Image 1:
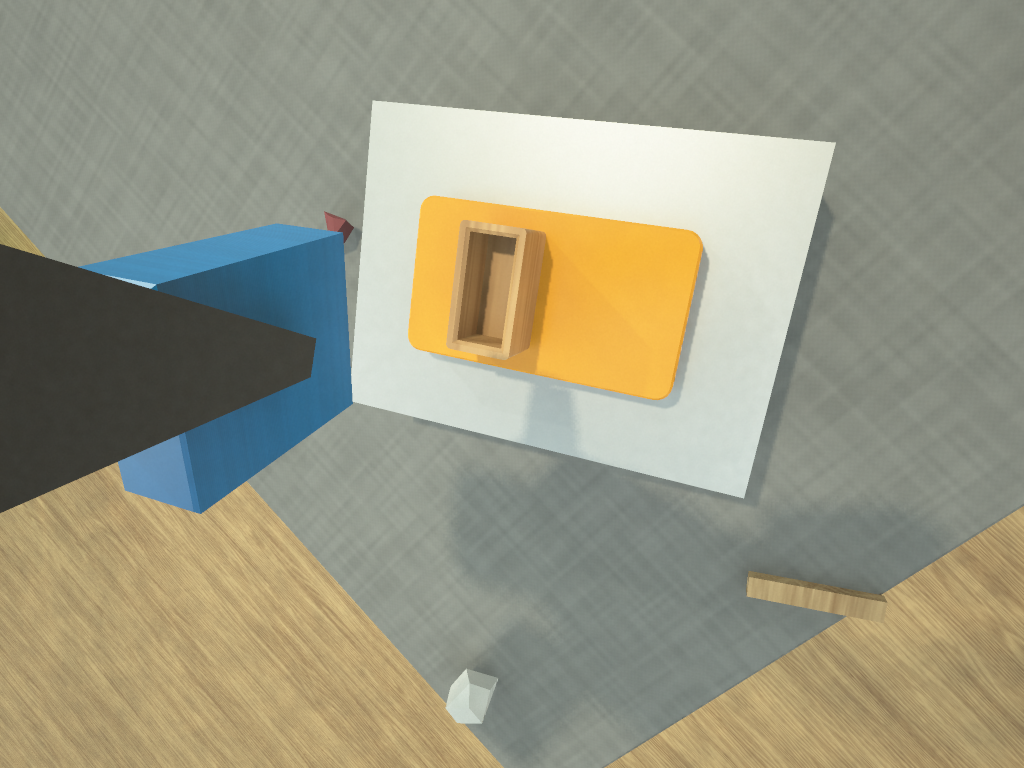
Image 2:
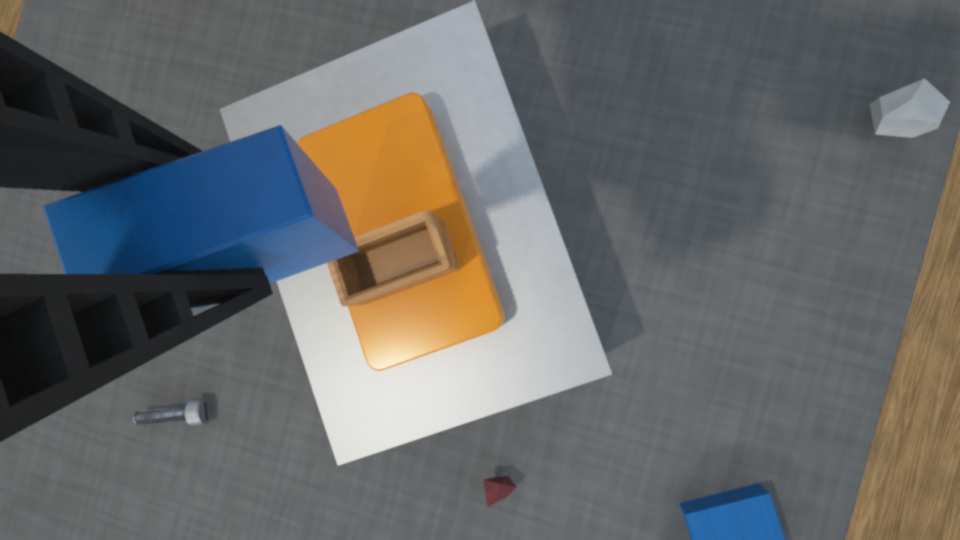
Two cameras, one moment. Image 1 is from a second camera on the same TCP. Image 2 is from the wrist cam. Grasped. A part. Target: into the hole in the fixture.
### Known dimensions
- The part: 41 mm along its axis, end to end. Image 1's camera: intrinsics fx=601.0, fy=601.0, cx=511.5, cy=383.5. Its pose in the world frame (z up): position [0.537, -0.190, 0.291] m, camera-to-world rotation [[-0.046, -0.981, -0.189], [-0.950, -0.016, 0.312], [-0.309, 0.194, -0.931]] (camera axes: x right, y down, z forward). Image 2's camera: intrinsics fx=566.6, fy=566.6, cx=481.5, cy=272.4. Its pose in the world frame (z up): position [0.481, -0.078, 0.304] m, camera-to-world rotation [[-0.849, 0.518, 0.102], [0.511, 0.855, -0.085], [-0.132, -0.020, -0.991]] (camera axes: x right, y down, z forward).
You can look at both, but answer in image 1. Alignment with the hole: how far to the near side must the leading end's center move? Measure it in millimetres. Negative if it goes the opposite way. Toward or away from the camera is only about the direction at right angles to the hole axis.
2
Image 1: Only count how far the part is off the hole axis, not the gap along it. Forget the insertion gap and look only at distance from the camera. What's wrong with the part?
Too far from the camera.
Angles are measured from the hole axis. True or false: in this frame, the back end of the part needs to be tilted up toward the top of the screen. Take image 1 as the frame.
True
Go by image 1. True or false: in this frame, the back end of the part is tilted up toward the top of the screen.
False
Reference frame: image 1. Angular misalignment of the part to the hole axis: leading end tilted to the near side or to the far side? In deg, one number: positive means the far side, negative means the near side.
-3
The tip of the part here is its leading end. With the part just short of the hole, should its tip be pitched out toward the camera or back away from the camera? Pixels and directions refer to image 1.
Back away from the camera
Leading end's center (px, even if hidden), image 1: (318, 316)
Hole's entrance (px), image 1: (484, 290)
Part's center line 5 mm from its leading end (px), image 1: (302, 324)
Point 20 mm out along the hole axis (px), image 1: (461, 294)
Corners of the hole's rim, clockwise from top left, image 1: (468, 231), (515, 238), (499, 349), (455, 340)
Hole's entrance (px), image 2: (385, 258)
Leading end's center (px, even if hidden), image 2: (270, 248)
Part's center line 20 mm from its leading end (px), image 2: (235, 233)
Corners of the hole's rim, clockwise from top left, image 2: (333, 255), (423, 220), (438, 262), (347, 296)
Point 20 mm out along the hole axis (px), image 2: (367, 256)
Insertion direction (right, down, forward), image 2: [0.13, 0.02, 0.99]
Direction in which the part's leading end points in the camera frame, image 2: [-0.05, 0.09, 0.99]
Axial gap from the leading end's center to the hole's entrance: 87 mm
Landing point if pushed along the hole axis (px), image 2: (390, 263)
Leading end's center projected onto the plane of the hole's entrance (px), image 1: (478, 293)
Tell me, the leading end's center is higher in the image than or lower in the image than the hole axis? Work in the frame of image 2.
Lower
